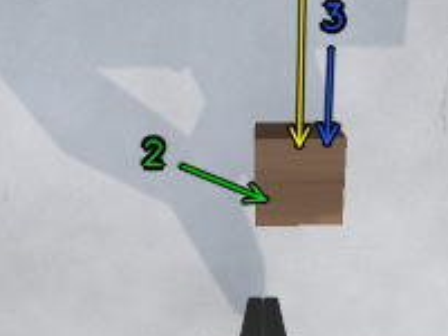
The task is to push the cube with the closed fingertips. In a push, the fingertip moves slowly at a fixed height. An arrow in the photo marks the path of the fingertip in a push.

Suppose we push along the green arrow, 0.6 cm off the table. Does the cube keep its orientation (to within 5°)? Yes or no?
No

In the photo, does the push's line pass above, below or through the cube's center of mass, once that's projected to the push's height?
Below it

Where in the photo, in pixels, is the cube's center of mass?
(296, 171)

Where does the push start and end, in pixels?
From (181, 166) to (264, 199)
